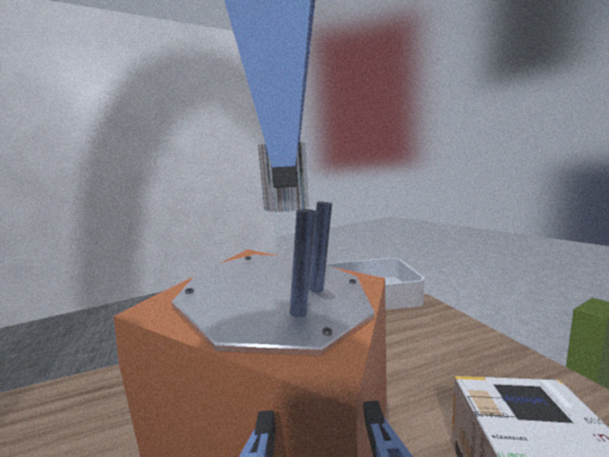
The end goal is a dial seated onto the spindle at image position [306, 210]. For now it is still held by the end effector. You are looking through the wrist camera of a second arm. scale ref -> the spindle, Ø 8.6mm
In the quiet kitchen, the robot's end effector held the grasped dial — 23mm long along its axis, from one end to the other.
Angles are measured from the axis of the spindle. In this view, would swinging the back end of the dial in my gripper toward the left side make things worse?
Yes

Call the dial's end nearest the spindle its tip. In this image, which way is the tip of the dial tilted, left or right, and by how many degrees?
Right, 8 degrees

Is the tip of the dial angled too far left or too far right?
Too far right

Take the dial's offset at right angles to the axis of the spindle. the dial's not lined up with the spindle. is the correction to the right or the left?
to the right

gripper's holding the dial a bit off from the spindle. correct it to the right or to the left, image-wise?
to the right

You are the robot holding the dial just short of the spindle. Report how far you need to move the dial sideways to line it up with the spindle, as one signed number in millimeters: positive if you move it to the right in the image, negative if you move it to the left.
+8.0 mm

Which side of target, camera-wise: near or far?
Near.

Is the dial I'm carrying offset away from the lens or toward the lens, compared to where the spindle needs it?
It's offset toward the lens.

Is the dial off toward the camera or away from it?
toward
